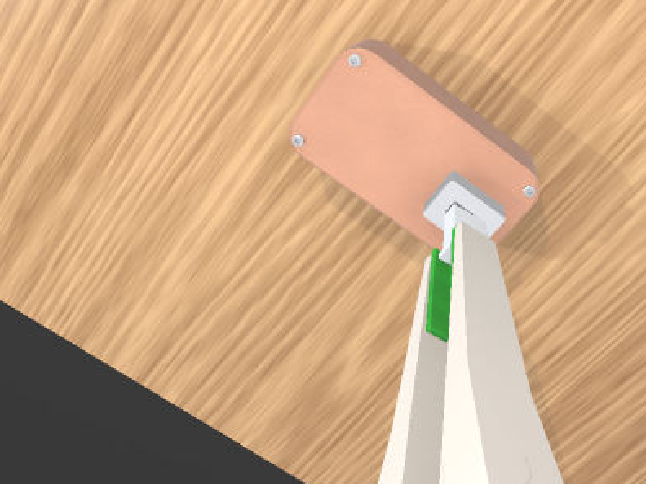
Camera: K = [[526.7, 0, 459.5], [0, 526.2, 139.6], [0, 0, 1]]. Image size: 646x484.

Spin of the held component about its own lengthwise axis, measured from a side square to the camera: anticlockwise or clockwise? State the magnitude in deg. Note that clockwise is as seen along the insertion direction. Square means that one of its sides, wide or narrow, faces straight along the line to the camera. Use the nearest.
35 degrees clockwise
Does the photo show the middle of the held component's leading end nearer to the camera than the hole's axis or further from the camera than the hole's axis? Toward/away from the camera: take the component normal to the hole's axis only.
nearer
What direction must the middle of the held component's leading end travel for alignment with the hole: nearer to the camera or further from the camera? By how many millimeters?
7.4 mm further
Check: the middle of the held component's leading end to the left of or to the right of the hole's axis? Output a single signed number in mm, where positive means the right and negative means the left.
0.5
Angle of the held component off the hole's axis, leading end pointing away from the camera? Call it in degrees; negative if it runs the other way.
-7
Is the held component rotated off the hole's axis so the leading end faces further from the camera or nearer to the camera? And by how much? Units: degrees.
7 degrees nearer
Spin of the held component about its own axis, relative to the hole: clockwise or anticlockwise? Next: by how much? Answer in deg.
3 degrees anticlockwise
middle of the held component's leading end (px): [465, 219]
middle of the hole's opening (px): [463, 217]
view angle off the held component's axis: 35 degrees
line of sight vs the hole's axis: 27 degrees
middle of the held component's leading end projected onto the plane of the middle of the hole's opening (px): [467, 197]
